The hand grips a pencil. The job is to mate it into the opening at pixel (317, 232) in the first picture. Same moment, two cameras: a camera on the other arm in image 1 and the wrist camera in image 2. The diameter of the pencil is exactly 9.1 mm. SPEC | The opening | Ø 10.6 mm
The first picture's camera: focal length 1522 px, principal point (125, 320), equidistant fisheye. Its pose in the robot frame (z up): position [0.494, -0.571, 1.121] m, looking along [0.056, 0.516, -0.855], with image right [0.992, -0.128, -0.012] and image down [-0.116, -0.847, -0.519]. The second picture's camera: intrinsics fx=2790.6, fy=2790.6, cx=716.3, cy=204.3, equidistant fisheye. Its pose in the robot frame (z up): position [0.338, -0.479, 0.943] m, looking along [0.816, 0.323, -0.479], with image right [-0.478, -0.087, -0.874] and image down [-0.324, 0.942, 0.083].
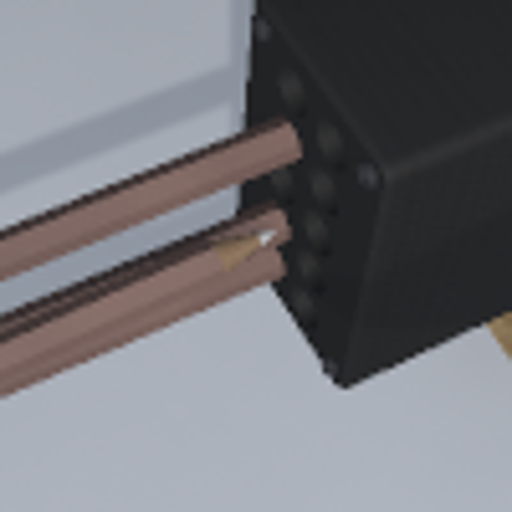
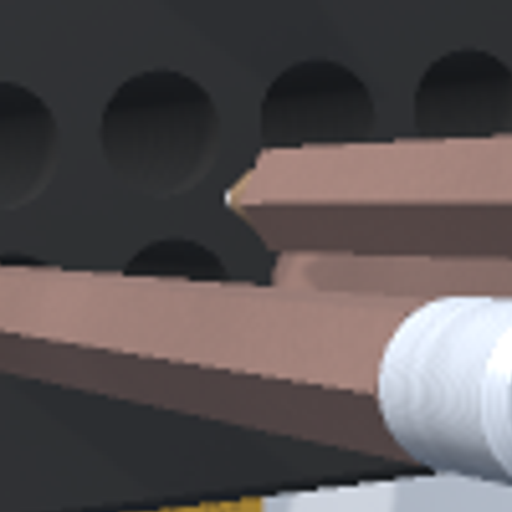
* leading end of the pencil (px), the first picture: (273, 232)
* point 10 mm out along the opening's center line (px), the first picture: (273, 251)
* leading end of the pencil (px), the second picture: (229, 199)
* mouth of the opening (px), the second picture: (161, 133)
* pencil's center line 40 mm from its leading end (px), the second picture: (445, 197)
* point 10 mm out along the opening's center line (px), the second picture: (198, 130)
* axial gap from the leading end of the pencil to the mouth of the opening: 7 mm
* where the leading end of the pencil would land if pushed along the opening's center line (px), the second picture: (204, 199)
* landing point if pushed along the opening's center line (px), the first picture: (301, 220)

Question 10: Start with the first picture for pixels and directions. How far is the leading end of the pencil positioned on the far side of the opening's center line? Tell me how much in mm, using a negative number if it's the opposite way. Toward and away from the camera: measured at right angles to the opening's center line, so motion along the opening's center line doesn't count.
6

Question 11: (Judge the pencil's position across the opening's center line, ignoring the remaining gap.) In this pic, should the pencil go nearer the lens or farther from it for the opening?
Nearer

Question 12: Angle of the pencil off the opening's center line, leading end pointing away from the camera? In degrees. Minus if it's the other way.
-3

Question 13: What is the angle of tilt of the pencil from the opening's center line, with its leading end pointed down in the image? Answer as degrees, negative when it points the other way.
-1
